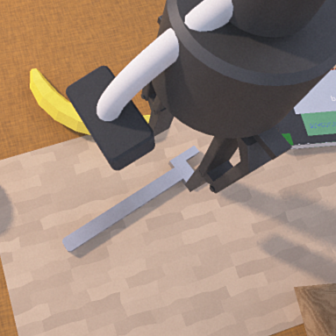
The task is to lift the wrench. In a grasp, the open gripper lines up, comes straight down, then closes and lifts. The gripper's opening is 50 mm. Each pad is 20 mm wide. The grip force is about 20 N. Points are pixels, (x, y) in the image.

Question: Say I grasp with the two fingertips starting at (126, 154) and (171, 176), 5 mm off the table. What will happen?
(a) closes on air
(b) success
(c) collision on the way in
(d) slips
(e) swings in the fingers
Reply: c
